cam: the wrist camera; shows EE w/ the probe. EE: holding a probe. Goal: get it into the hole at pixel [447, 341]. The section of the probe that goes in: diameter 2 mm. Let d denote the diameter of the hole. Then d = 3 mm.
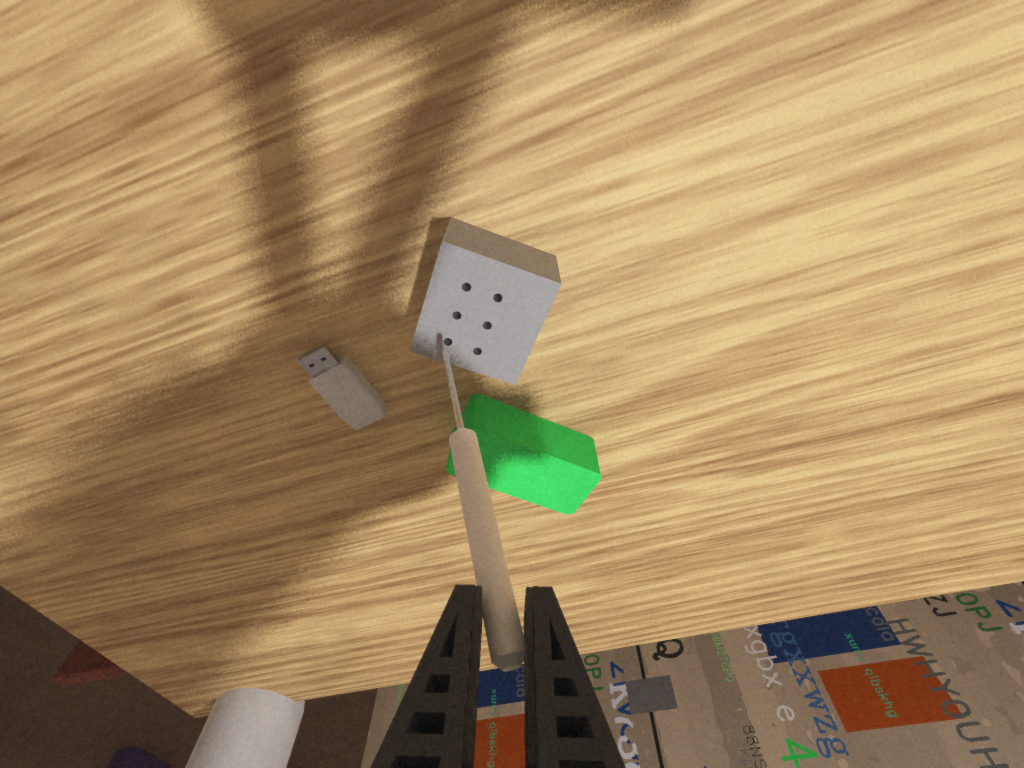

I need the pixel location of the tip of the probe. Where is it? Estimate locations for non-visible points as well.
(443, 346)
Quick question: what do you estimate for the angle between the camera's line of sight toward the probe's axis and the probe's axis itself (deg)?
44°
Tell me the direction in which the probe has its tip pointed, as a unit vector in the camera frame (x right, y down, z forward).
[-0.23, -0.73, 0.64]
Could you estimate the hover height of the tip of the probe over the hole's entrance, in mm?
10.6 mm
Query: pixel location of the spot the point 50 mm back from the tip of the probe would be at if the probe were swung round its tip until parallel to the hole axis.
(417, 451)
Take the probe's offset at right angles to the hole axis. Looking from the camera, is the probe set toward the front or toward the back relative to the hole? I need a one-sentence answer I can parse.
It is set toward the front.
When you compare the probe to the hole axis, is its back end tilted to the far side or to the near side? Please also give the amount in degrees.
Far side, 11°
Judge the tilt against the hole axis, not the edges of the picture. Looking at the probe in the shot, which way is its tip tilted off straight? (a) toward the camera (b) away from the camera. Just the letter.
a
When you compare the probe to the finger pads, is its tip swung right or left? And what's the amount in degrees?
Left, 14°
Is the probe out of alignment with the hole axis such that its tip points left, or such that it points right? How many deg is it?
Left, 17°
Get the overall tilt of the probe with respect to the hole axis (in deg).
20°
